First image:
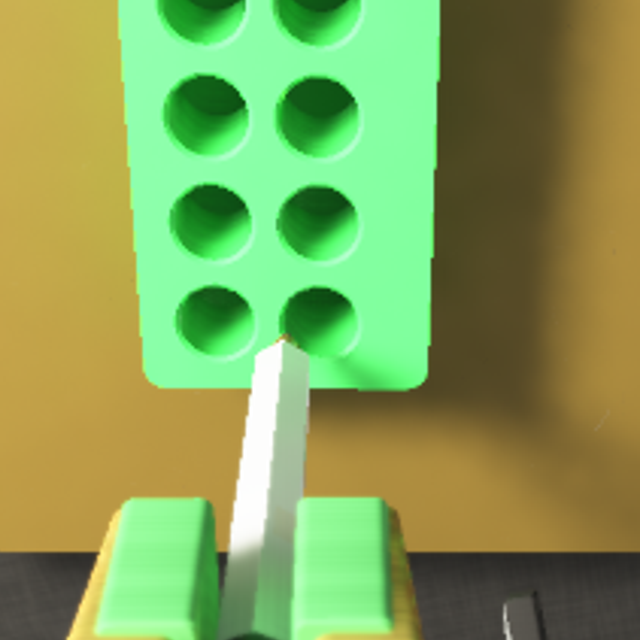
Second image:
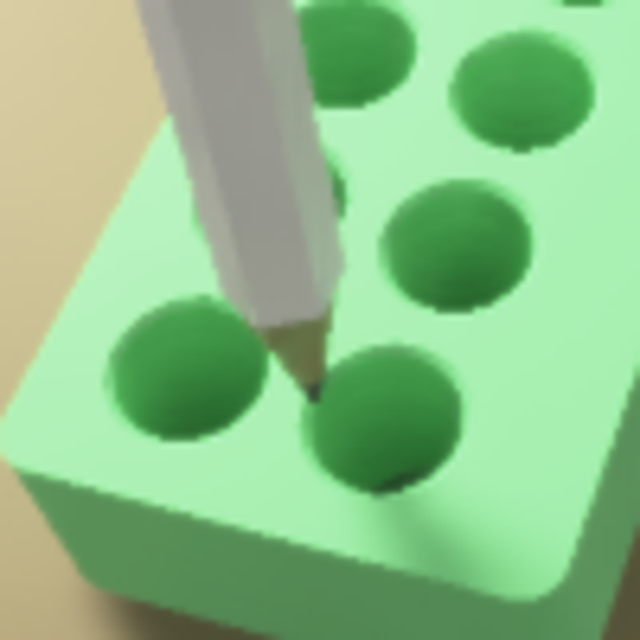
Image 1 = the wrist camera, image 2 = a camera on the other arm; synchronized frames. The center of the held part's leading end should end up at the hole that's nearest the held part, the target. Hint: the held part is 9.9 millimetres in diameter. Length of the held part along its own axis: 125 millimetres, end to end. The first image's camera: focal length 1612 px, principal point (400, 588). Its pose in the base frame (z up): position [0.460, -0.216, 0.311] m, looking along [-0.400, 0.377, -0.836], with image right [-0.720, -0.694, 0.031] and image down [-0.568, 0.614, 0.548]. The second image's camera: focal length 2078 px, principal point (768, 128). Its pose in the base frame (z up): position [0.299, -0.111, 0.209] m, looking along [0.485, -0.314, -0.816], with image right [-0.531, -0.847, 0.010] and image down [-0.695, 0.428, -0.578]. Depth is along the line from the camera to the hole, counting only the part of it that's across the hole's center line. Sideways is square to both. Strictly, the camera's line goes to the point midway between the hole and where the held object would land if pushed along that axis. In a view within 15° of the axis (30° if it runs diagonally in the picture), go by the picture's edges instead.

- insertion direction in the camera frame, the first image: [-0.03, -0.55, 0.84]
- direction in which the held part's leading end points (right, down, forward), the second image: [-0.03, 0.65, 0.76]
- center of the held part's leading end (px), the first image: (286, 334)
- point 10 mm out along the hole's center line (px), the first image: (319, 348)
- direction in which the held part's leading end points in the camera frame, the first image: [-0.03, -0.47, 0.88]
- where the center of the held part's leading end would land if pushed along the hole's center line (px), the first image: (287, 329)
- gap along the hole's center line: 2.2 mm
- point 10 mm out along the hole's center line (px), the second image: (369, 362)

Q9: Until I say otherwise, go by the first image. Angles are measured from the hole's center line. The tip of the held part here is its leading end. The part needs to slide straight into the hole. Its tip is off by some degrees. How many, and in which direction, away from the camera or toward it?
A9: 5 degrees, away from the camera.

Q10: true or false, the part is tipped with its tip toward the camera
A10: false

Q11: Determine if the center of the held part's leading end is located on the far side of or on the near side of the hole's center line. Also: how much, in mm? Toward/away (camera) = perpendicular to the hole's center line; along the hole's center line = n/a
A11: far side, 1.2 mm
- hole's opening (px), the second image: (386, 419)

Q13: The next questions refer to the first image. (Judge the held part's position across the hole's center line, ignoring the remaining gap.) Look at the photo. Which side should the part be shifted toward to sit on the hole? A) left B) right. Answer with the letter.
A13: B

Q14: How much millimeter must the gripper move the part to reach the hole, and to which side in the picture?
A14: 5.7 mm to the right

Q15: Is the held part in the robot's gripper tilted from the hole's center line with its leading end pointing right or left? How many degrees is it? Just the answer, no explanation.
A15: 0°

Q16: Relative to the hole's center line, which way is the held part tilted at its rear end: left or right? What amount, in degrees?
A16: 0°
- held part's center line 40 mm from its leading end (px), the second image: (235, 83)
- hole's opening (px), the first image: (320, 324)
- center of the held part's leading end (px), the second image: (314, 399)
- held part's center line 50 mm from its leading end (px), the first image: (275, 447)
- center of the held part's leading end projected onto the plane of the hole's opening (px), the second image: (318, 412)
